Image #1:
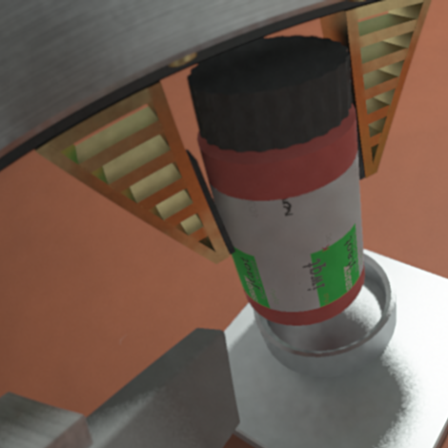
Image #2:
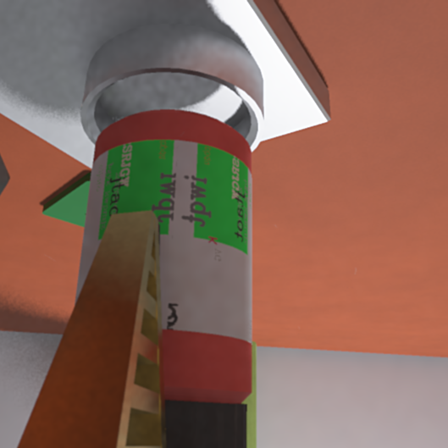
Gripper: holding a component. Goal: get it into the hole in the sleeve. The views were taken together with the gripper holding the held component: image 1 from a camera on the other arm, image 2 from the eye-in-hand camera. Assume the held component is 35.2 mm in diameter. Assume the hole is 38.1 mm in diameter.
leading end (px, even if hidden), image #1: [304, 281]
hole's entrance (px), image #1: [323, 294]
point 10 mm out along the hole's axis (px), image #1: [318, 272]
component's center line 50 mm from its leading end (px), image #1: [276, 126]
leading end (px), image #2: [173, 148]
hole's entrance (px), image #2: [171, 130]
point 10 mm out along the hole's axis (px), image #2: [168, 166]
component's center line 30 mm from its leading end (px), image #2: [165, 276]
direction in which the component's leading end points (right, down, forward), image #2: [0.06, -0.94, 0.33]
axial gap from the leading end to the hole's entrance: 7.7 mm
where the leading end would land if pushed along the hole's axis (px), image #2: [175, 120]
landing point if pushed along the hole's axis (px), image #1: [309, 297]

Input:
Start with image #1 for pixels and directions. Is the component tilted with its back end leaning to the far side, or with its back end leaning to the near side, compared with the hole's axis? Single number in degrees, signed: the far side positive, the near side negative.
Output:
1

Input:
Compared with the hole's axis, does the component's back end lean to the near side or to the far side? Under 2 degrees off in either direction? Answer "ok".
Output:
ok

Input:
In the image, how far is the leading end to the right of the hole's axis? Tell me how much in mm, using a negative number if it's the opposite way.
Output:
-4.3

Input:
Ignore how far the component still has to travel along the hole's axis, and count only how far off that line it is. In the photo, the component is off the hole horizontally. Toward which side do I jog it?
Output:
The right side

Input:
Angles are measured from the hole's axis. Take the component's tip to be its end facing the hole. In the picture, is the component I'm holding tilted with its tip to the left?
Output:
Yes

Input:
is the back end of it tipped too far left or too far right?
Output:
right

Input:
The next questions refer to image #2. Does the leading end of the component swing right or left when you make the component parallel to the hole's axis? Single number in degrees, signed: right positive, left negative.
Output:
1
